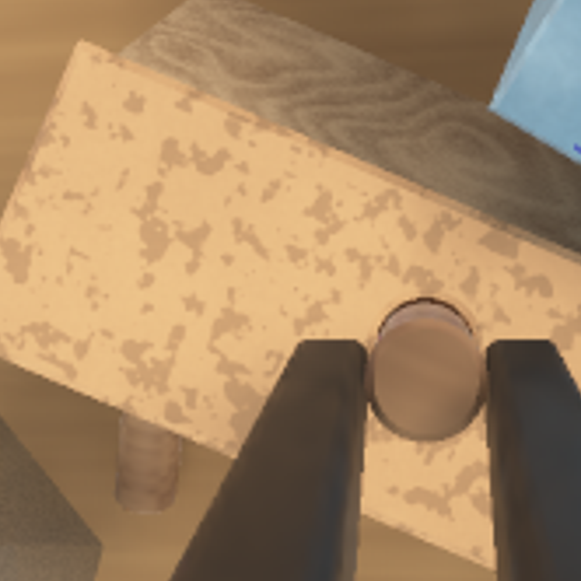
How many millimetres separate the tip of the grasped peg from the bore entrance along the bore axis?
Can't tell exactly from nearly end-on: about 3 to 20 mm. A look from the side would settle it.
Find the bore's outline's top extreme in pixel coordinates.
(425, 297)
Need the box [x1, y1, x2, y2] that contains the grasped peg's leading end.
[383, 310, 466, 393]
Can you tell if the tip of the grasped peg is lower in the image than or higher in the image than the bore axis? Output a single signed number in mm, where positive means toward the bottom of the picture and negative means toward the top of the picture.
0
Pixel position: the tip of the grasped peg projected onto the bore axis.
(425, 355)
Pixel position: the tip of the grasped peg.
(425, 351)
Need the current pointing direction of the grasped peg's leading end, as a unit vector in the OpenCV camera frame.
[0.00, 0.00, 1.00]
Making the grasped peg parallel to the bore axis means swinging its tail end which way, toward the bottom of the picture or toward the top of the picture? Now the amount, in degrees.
0°
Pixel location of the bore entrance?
(425, 348)
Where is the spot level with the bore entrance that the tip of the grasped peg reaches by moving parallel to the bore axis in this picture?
(425, 345)
